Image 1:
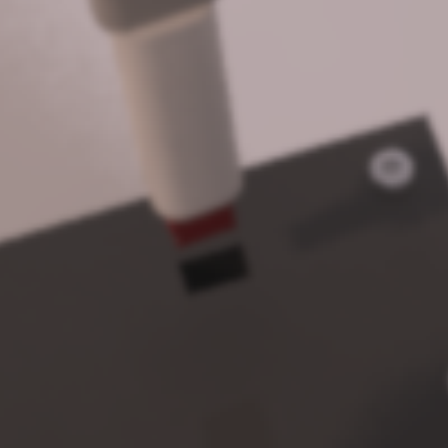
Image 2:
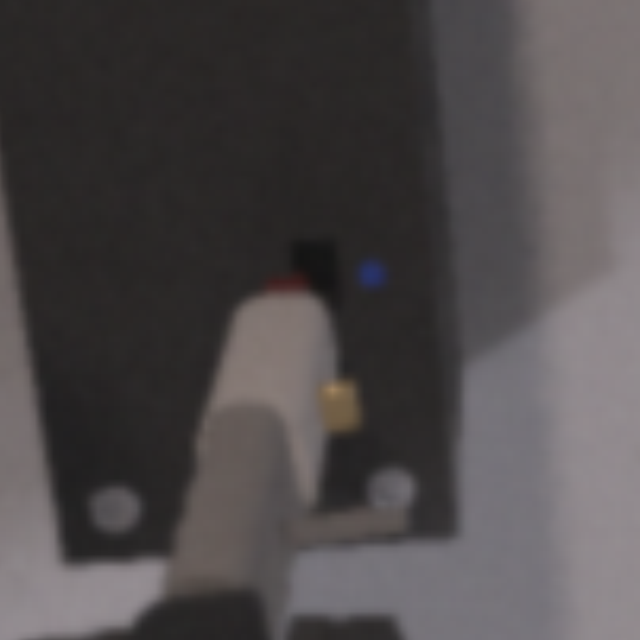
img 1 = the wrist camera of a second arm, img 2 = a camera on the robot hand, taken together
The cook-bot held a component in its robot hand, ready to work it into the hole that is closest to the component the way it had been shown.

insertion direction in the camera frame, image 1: [-0.02, 0.43, 0.90]
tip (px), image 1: [202, 225]
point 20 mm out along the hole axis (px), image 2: [300, 350]
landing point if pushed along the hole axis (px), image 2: [301, 272]
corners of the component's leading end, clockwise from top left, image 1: [167, 223], [225, 201], [237, 228], [178, 250]
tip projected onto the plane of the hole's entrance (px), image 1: [213, 281]
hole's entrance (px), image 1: [214, 269]
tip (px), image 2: [293, 311]

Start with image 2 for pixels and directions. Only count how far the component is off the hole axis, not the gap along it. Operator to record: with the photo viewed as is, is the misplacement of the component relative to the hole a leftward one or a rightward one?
Leftward
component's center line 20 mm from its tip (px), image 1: [179, 111]
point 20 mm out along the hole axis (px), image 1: [194, 164]

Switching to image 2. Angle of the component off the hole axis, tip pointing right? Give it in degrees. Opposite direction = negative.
0
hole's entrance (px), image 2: [316, 277]

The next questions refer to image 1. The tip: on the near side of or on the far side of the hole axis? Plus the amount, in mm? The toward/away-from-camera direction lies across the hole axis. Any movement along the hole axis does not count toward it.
1.2 mm to the near side

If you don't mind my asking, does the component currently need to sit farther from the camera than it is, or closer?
farther
